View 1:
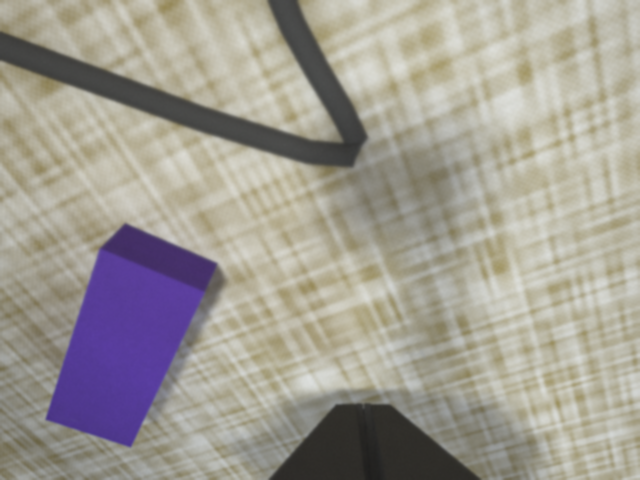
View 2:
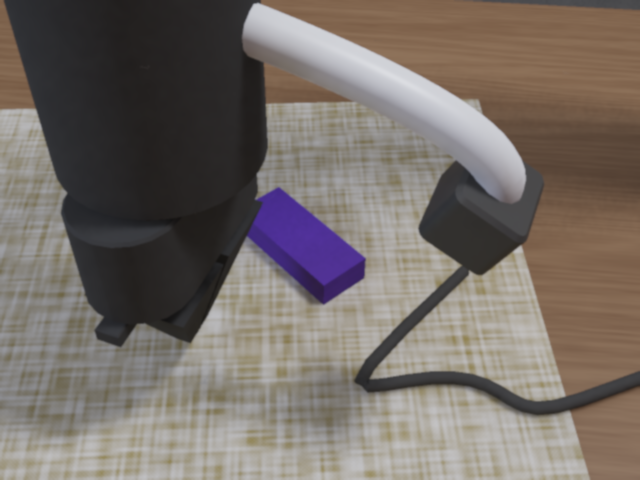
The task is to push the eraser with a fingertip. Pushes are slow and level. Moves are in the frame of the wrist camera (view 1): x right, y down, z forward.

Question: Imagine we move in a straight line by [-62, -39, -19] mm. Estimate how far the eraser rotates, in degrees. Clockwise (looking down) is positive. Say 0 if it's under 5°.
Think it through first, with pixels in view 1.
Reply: The push goes from [362, 410] to [103, 274].
In view 1, it goes mostly left.
The center of mass is at [128, 344]. Projected to the push's height, it's at [125, 349].
The push's line passes above the center of mass.
Pushing left, above the center of mass, turns it counterclockwise.
Answer: -48

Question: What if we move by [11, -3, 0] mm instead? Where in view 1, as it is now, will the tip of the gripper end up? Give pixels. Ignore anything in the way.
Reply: [401, 399]
